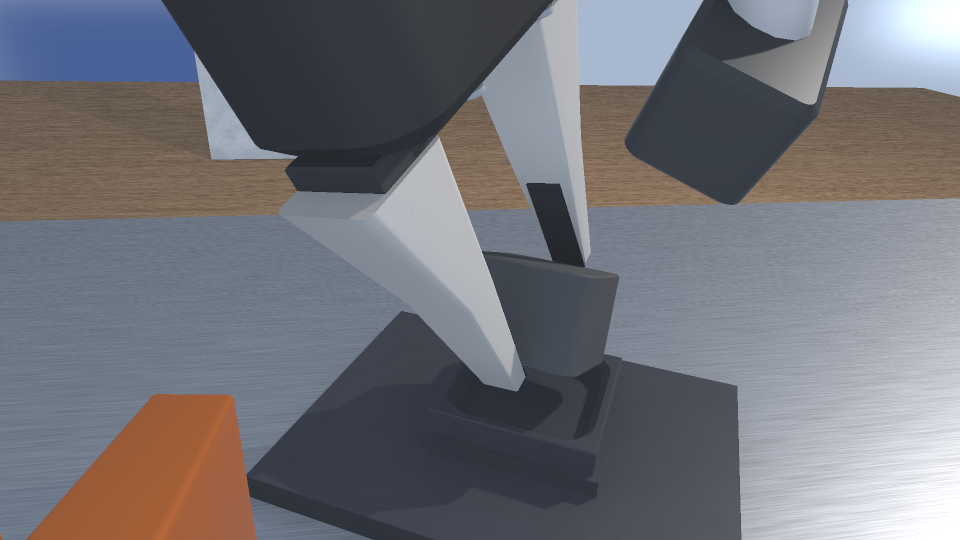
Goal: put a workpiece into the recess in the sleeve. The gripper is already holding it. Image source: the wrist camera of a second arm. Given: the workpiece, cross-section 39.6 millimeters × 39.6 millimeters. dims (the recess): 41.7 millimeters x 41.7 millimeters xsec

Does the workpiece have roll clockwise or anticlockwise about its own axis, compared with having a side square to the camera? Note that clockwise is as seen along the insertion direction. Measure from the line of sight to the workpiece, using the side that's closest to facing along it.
clockwise

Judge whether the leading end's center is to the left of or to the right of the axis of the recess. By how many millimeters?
left, 1.5 mm

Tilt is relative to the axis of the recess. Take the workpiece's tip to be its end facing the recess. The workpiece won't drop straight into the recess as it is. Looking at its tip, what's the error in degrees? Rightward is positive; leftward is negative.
-5°

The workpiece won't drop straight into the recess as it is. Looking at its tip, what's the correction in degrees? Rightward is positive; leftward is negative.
+5°

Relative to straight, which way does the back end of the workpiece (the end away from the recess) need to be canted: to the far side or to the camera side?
Camera side

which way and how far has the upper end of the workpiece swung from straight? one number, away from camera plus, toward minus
+22°

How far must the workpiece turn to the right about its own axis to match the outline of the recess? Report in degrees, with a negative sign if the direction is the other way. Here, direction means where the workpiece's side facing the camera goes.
8

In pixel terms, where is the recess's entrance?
[531, 381]

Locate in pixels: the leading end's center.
[529, 354]

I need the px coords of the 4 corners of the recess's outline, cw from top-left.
[490, 334], [607, 361], [583, 440], [446, 403]

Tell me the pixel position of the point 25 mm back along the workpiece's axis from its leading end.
[544, 275]

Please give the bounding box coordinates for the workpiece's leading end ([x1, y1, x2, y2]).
[447, 333, 603, 380]

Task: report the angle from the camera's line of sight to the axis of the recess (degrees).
54°

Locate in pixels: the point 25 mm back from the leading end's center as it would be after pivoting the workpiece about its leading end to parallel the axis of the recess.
[535, 283]

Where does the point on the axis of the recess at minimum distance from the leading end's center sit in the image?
[534, 355]

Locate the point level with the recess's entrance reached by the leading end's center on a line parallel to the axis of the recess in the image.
[526, 379]
